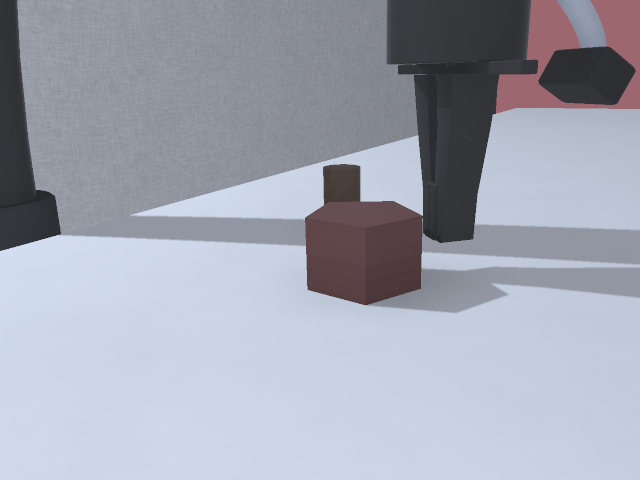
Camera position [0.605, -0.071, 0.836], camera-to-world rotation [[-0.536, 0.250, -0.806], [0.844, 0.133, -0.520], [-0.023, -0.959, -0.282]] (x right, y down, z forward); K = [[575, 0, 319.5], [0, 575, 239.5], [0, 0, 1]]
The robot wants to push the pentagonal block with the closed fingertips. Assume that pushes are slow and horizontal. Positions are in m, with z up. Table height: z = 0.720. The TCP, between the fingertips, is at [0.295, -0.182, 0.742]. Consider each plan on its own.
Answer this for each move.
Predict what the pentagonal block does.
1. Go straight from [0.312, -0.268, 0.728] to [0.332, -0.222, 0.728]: It slides along with almost no turn.
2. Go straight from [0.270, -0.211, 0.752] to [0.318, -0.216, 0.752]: It slides along with almost no turn.
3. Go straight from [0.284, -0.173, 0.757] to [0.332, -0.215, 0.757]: It slides along with almost no turn.
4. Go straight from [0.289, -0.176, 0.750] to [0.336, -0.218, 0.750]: It slides along with almost no turn.
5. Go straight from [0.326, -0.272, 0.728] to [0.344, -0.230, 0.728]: It slides, and turns counterclockwise by about 25° (seen from above).
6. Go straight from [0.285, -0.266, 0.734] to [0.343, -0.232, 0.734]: It slides, and turns counterclockwise by about 40° (seen from above).
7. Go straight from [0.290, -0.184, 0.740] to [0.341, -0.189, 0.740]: It slides, and turns clockwise by about 35° (seen from above).
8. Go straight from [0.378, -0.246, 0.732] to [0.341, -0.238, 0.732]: It slides, and turns clockwise by about 30° (seen from above).
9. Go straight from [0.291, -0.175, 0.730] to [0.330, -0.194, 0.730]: It slides, and turns clockwise by about 15° (seen from above).
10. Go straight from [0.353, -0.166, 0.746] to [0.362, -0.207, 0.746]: It slides, and turns clockwise by about 30° (seen from above).
